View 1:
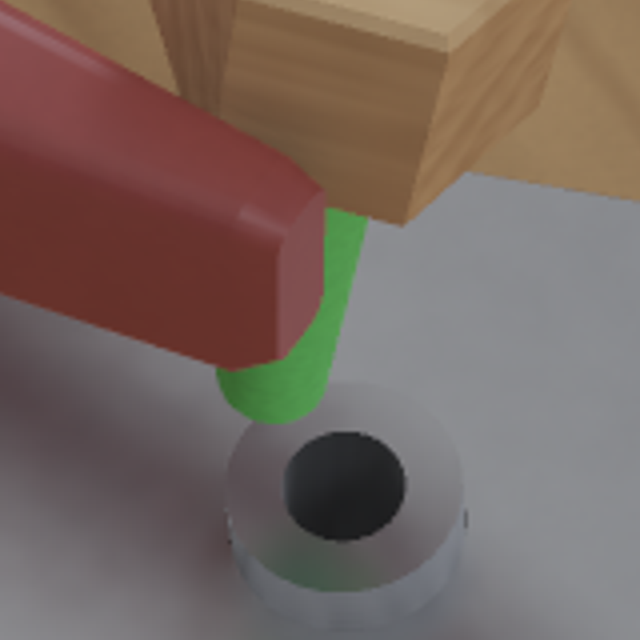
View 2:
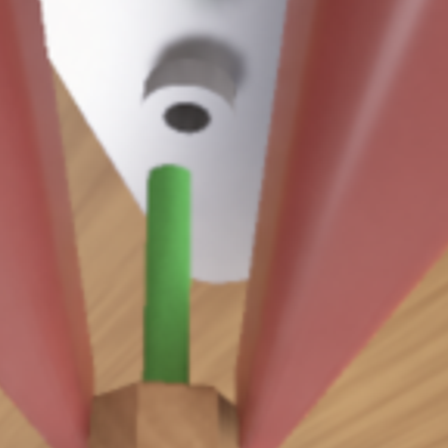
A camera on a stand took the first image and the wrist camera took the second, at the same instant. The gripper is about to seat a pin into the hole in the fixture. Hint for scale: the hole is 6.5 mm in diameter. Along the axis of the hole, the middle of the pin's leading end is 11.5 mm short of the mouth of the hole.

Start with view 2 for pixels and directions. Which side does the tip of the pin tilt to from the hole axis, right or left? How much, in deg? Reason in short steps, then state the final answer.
Tip at (169, 174)
30 mm back along its center line: (165, 402)
If it were straight, that would be at (148, 387)
The difference has a component of 18.0 px right
At about 8.66 px/mm, that's 18.0 / 8.66 = 2.1 mm
Its rear end leans asin(2.1 / 30) = 4° that way, so its tip points left
Answer: Left, 4 degrees

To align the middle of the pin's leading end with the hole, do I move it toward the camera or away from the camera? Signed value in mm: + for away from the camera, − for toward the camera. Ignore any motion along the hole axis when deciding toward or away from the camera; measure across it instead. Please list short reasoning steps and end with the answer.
View 2: tip at (169, 174), hole at (186, 118)
View 1: tip at (272, 373), hole at (343, 486)
Let g be the gap along the axis, d the offset away from view 2's camera, and s the offset to the right in view 2
s ≈ -1.6 mm
In view 2 it looks 7.1 mm out along the axis: 0.77 g + 0.64 d = 7.1
In view 1 it looks 5.9 mm out along the axis: 0.47 g - 0.56 d + 0.68 s = 5.9
Solving: g = 11.5 mm, d = -2.8 mm
Answer: 2.8

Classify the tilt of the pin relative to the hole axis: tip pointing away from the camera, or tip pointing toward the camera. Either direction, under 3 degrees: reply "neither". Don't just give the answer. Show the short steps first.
Tip at (169, 174)
30 mm back along its center line: (165, 402)
If it were straight, that would be at (148, 387)
The difference has a component of 16.8 px away from the camera
At about 3.68 px/mm, that's 16.8 / 3.68 = 4.6 mm
Its rear end leans asin(4.6 / 30) = 9° that way, so its tip points toward the camera
Answer: Toward

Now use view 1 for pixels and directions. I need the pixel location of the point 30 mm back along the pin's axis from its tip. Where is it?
(344, 57)

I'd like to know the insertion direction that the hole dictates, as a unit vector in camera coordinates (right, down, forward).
[0.05, 0.37, 0.93]

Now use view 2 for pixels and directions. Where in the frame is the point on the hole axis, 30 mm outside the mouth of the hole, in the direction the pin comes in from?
(169, 313)

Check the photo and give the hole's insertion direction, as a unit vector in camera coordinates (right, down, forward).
[0.08, -0.90, 0.43]

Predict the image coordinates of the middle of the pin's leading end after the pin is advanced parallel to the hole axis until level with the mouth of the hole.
(176, 103)

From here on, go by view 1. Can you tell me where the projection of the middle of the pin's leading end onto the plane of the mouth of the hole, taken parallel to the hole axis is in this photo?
(284, 482)

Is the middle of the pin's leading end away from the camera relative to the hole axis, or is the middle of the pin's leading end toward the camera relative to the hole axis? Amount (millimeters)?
Away, 0.6 mm

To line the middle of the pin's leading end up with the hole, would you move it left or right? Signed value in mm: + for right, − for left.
3.1

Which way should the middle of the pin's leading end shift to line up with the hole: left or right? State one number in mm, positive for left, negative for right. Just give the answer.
-3.1

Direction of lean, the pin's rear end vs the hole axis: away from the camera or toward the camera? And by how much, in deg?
Toward, 3 degrees

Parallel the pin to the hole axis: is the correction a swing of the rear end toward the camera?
No
